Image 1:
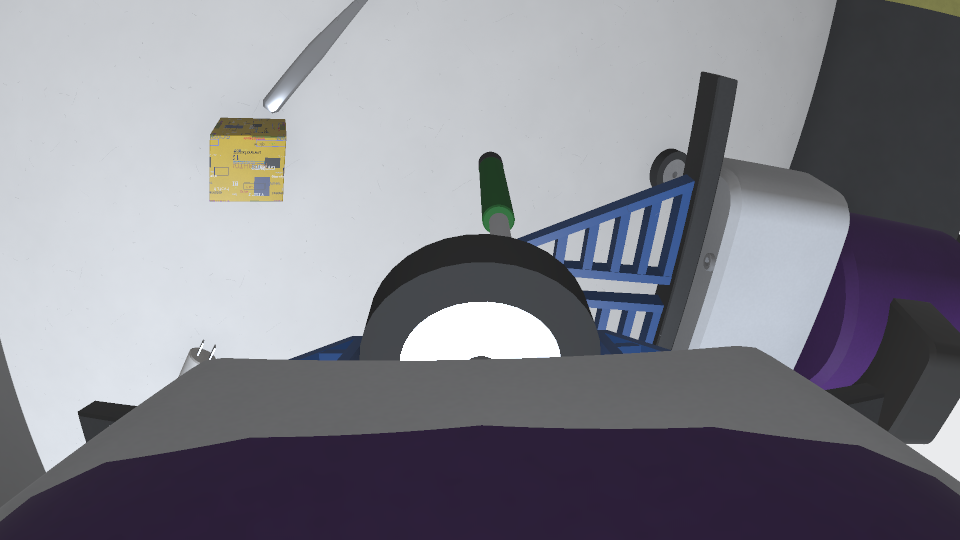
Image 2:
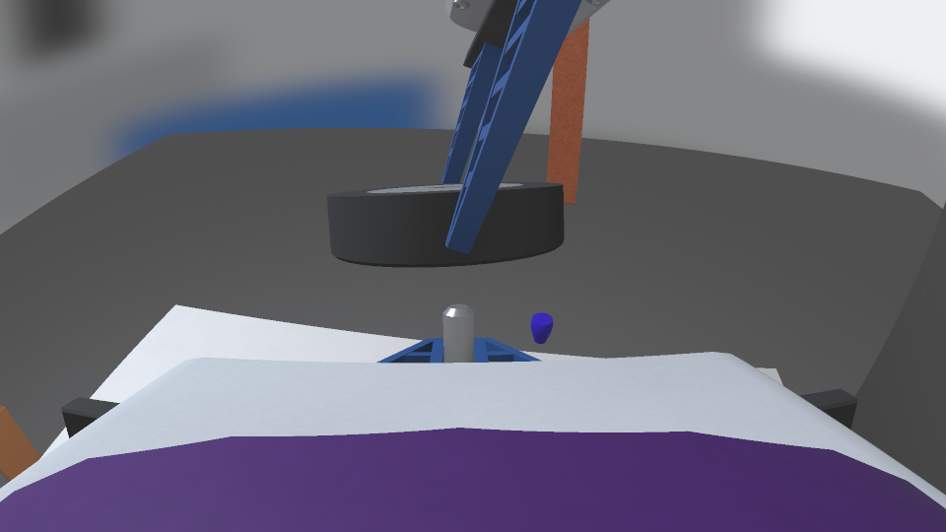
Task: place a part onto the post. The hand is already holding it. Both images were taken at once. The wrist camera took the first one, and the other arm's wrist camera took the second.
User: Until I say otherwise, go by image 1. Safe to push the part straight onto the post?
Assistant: Not yet. Tilt the part's tail end 2 deg towards the camera, pivoting on its leading end. Shift the part 8.5 mm right and 1.2 mm towards the camera. Then slide it straight on.
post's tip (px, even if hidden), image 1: [509, 299]
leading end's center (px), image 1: [479, 333]
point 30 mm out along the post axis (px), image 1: [518, 368]
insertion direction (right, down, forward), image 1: [0.00, -0.47, 0.88]
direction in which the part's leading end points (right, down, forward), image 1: [-0.01, -0.50, 0.87]
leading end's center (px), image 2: [447, 244]
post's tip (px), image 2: [458, 306]
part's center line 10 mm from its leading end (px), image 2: [445, 203]
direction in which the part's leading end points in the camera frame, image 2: [0.04, 0.98, 0.20]
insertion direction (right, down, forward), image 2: [0.01, 0.98, 0.19]
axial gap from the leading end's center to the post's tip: 13.2 mm
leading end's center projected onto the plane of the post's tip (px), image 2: [448, 297]
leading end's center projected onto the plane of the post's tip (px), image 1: [478, 305]
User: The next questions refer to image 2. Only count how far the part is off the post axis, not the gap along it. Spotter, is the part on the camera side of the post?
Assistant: No
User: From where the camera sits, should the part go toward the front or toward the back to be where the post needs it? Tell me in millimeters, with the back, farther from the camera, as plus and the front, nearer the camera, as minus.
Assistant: -8.3 mm
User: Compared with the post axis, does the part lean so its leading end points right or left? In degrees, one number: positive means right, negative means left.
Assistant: 2
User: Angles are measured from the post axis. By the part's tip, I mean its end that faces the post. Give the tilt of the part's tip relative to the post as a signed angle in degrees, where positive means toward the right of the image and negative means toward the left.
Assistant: +2°
